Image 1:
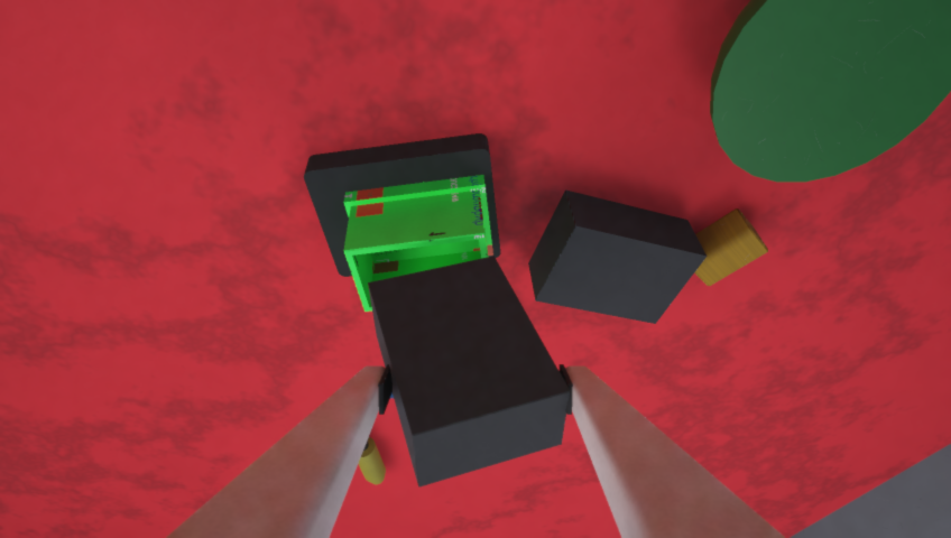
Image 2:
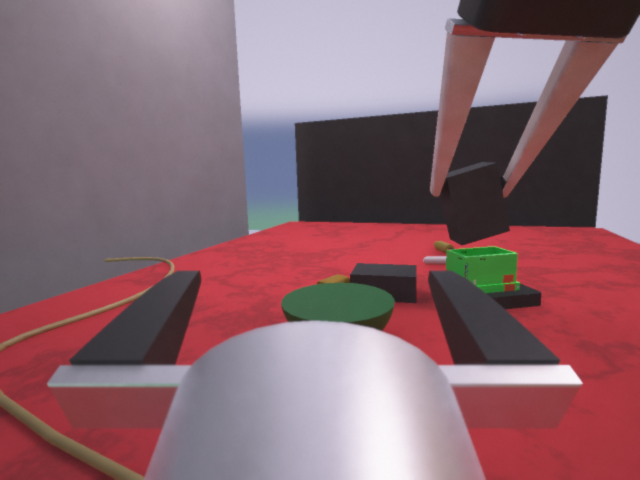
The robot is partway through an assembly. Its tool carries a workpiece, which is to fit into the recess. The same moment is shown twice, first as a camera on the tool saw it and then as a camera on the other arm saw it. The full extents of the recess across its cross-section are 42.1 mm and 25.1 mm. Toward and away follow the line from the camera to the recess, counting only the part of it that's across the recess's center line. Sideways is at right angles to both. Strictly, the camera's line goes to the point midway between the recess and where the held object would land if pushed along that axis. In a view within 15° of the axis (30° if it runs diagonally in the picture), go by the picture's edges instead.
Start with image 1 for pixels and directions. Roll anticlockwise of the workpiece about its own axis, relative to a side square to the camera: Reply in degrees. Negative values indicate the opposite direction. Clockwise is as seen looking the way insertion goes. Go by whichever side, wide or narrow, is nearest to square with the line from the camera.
-13

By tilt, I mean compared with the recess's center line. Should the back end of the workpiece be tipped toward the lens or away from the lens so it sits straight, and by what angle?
Away from the lens, 3°

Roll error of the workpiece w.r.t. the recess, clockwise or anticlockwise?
clockwise

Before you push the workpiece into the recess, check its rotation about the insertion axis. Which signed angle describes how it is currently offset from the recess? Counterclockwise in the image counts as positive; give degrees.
-6°

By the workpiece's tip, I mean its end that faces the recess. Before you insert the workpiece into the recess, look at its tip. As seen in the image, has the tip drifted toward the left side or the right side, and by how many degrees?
The left side, 15 degrees

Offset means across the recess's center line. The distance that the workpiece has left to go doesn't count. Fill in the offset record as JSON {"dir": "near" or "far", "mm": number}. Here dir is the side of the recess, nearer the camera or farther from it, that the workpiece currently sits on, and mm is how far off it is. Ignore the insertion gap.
{"dir": "near", "mm": 4.2}

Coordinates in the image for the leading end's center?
(434, 295)

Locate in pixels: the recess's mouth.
(421, 275)

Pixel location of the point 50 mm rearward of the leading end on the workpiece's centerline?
(484, 420)

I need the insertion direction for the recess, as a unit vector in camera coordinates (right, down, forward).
[-0.06, -0.67, 0.74]

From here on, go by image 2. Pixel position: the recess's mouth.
(480, 251)

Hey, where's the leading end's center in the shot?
(478, 235)

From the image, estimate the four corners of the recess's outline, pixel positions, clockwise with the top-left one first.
(450, 249), (494, 246), (513, 252), (466, 256)

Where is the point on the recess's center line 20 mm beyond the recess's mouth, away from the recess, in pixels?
(481, 227)

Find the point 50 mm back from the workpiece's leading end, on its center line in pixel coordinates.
(466, 177)

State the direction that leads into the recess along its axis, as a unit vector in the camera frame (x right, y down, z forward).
[0.03, 0.99, 0.16]

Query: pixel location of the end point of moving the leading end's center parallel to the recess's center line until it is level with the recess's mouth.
(478, 252)

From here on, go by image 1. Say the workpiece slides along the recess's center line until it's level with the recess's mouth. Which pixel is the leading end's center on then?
(433, 266)
